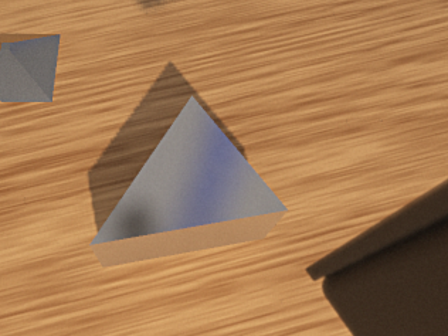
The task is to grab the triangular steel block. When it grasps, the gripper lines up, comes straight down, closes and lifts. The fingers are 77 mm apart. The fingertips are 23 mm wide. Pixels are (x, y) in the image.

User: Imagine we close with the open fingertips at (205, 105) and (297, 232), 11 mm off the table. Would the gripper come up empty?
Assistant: Yes.
